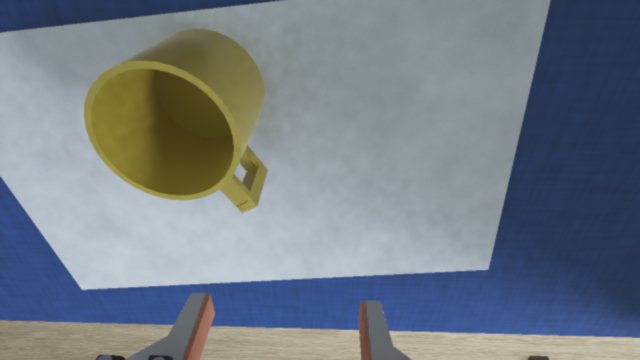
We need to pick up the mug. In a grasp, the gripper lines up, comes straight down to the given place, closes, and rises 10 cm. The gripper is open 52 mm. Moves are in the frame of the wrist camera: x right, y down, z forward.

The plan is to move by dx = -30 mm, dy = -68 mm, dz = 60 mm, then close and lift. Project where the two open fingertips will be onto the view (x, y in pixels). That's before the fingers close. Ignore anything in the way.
(190, 134) and (288, 138)

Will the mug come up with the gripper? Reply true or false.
true

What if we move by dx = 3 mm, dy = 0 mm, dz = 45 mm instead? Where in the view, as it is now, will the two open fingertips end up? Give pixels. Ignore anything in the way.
(247, 270) and (354, 275)

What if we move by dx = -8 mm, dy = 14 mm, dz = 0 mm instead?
(191, 343) and (337, 349)

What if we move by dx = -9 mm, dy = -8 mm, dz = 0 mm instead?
(188, 280) and (334, 286)

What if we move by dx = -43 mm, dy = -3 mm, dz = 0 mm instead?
(92, 294) and (238, 300)

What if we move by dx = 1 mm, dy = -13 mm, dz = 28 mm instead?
(234, 250) and (353, 255)

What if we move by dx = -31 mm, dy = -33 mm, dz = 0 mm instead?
(125, 210) and (272, 216)

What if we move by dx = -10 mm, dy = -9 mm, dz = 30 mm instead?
(210, 259) and (329, 264)

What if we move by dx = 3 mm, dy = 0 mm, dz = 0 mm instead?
(220, 303) and (366, 310)
